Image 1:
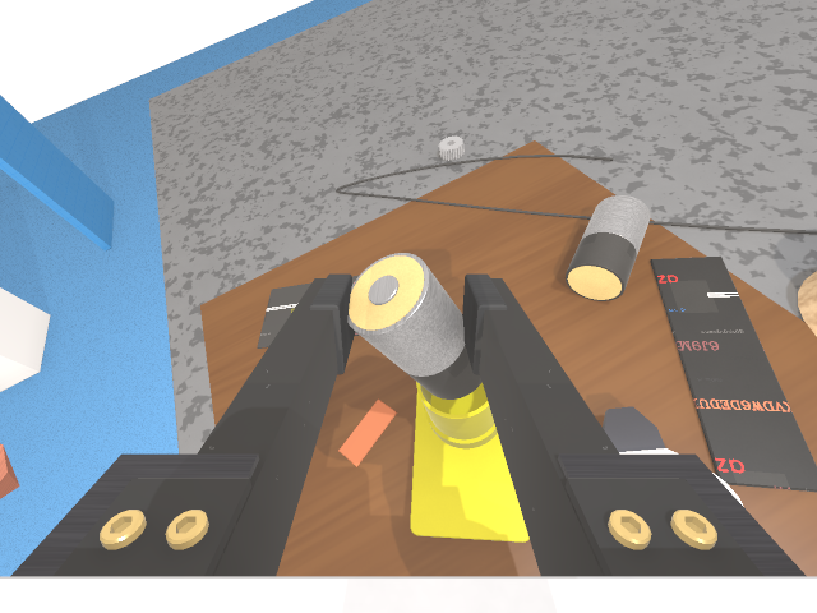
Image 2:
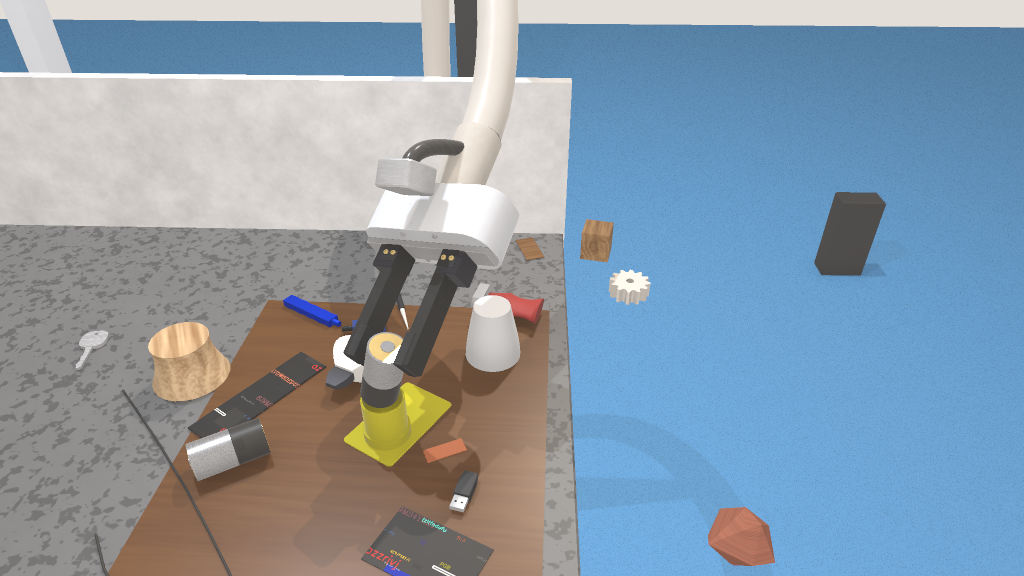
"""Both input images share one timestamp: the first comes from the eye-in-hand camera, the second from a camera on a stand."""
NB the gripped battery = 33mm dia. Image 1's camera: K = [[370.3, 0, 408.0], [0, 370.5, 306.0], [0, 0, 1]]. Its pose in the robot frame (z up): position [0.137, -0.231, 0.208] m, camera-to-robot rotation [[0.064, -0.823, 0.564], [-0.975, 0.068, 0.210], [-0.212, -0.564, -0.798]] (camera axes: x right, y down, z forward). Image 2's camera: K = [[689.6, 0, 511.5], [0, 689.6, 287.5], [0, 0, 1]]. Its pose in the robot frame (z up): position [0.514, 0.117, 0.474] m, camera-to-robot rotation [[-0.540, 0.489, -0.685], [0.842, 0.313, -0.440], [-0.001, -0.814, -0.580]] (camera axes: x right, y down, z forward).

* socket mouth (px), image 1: (456, 377)
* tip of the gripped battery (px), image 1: (454, 364)
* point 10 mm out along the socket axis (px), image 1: (454, 368)
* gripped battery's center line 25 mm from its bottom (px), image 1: (430, 339)
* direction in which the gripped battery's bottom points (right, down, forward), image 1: [0.47, 0.52, 0.71]
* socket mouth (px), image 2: (382, 398)
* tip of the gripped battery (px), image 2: (379, 392)
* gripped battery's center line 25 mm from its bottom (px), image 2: (382, 374)
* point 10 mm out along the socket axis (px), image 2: (381, 389)
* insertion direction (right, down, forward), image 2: [0.00, 0.81, 0.58]
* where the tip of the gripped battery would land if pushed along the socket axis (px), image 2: (380, 399)
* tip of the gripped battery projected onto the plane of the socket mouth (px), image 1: (456, 372)
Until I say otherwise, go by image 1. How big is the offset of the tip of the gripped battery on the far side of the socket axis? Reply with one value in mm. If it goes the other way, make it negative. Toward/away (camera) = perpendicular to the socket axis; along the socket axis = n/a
+2.5
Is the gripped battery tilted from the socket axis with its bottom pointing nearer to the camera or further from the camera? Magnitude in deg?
3° nearer
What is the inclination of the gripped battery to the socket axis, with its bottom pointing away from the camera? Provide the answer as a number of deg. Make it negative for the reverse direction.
-3
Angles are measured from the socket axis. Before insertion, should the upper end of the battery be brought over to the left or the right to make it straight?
right
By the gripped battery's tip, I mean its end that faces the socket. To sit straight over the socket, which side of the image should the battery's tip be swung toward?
Left
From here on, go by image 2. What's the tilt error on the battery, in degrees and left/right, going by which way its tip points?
11° left
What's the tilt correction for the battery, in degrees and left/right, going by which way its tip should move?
11° right
